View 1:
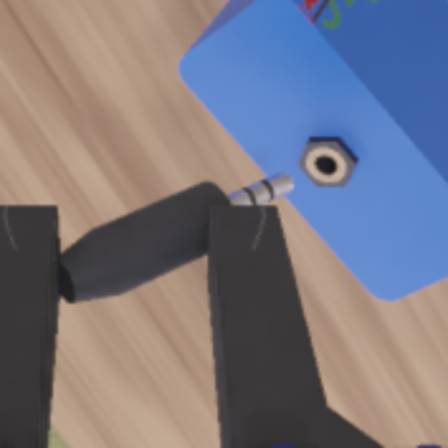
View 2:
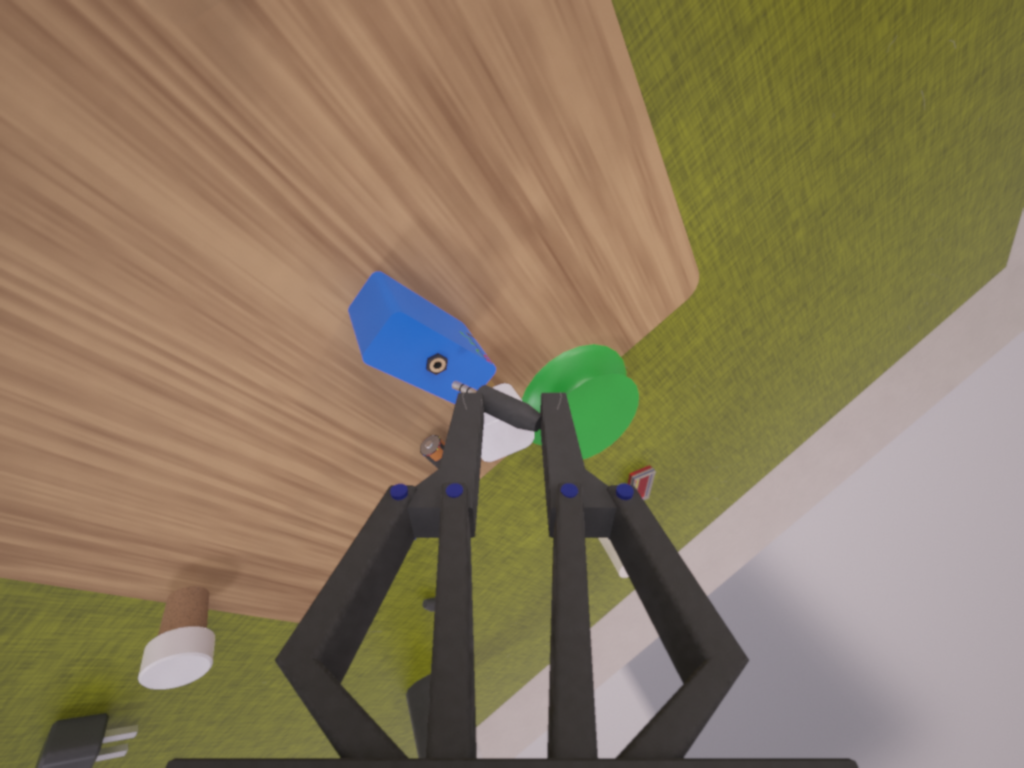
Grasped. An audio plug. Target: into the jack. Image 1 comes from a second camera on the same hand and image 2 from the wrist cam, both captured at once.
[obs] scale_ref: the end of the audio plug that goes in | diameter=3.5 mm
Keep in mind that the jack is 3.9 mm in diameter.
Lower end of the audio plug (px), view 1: (287, 180)
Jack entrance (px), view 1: (326, 165)
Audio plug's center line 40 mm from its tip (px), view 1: (65, 279)
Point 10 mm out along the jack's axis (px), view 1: (307, 199)
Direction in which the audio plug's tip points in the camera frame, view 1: [0.82, -0.34, 0.47]
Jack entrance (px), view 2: (437, 365)
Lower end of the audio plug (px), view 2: (453, 384)
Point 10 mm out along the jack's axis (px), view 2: (444, 378)
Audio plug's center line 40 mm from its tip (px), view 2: (537, 423)
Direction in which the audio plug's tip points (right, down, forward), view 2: [-0.82, -0.35, 0.46]
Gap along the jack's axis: 10.9 mm
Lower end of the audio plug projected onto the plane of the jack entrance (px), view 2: (445, 369)
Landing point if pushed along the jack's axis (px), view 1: (308, 143)
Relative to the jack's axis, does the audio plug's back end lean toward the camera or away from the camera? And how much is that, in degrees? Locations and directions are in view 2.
Away, 11°
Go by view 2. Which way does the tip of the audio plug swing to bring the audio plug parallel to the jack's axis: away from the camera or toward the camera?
Away
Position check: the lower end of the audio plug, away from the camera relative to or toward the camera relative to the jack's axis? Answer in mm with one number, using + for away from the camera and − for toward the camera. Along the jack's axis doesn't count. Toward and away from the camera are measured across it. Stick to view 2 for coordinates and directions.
4.1
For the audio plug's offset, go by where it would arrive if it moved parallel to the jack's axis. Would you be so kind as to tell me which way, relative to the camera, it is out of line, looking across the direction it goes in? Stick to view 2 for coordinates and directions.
Away from the camera
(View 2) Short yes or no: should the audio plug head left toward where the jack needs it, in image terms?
Yes
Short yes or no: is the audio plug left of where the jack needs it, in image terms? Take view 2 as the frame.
No
